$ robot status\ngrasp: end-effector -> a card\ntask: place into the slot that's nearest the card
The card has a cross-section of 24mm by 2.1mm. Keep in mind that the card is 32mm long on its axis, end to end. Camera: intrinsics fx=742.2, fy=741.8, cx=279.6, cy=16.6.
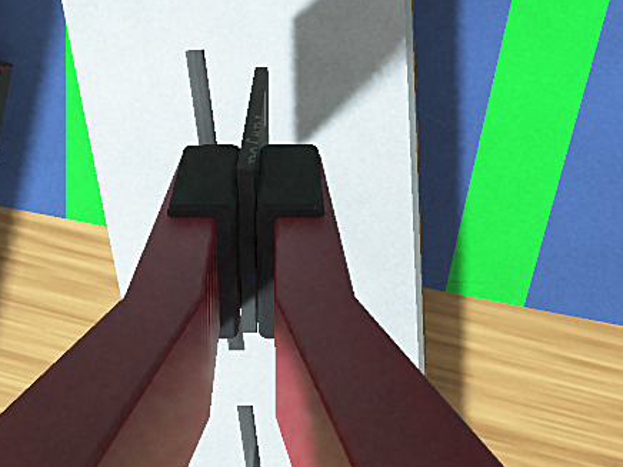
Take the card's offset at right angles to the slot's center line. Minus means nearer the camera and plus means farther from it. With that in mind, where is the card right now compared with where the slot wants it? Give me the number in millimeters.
-4 mm
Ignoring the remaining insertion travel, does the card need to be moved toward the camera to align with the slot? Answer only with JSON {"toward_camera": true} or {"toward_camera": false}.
{"toward_camera": false}
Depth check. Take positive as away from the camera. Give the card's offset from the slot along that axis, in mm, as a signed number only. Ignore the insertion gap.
-4
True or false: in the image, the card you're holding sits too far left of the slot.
False
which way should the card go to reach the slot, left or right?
left
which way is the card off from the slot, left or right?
right
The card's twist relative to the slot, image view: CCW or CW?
CW
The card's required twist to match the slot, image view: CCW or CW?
CCW
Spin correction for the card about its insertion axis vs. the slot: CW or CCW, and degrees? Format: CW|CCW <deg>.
CCW 5
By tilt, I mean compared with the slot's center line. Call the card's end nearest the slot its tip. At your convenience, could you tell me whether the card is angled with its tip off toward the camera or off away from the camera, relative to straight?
Away
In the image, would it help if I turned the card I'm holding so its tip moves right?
Yes
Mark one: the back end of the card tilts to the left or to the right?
right
